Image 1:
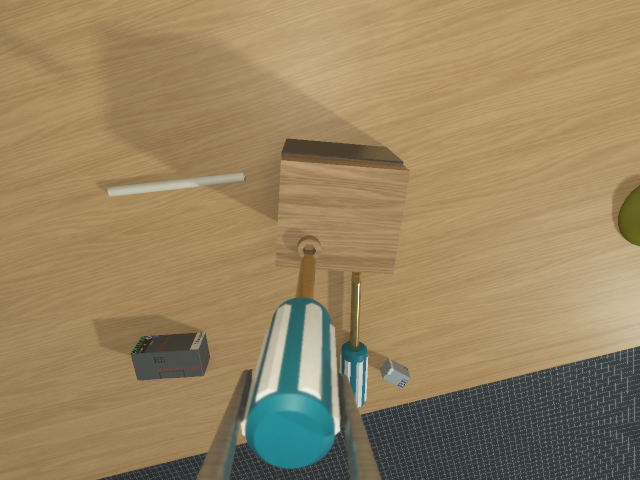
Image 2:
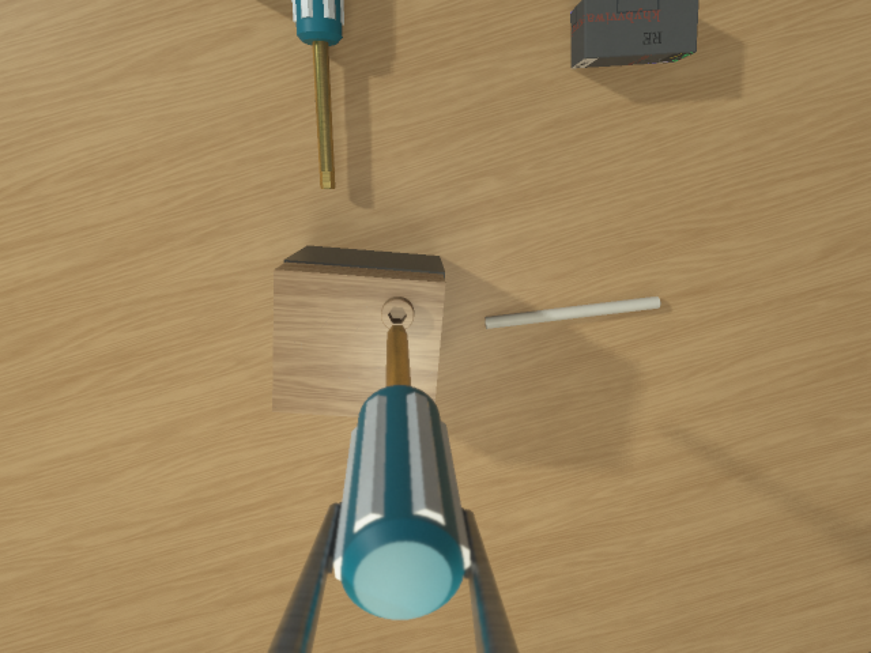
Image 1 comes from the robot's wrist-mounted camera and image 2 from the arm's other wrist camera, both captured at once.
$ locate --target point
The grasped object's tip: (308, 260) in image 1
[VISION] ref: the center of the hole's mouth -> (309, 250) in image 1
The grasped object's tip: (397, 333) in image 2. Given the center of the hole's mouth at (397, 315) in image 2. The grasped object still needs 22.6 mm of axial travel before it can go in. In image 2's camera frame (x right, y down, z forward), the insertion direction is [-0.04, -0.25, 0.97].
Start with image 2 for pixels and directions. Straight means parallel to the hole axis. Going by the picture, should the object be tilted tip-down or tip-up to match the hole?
tip-down
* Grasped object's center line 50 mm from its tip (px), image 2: (398, 378)
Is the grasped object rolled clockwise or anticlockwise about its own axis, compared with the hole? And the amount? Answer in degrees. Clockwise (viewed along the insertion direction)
0°
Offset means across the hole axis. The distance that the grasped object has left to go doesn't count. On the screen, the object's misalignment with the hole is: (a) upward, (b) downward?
(b) downward
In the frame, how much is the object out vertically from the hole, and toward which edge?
2.8 mm, toward the bottom edge
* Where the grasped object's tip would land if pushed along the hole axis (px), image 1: (308, 246)
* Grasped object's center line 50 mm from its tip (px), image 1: (305, 292)
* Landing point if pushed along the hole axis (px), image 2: (398, 321)
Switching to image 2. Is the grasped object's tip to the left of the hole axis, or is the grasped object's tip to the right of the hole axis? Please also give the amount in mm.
Right, 0.5 mm
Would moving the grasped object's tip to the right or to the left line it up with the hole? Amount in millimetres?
Left, 0.5 mm
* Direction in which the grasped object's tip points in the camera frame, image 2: [-0.08, -0.33, 0.94]
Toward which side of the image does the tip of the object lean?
Left
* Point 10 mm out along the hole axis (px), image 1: (309, 256)
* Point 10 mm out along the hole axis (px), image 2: (396, 320)
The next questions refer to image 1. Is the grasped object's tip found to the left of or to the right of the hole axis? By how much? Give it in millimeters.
Left, 0.5 mm
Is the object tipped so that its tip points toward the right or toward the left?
Its tip points toward the right.
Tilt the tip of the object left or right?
Left
